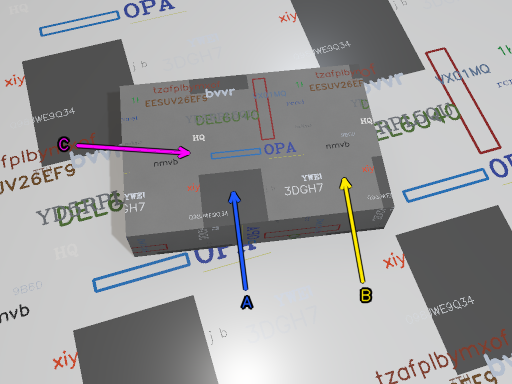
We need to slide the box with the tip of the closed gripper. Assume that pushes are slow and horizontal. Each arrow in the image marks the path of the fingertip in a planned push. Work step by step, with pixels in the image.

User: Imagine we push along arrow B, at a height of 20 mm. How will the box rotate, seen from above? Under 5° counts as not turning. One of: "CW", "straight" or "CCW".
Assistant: Center of mass: (250, 156)
Path: (362, 281) to (344, 179)
Looking along the push, its line passes 65 mm right of the center of mass.
Pushing on the right turns it counterclockwise.
Answer: CCW
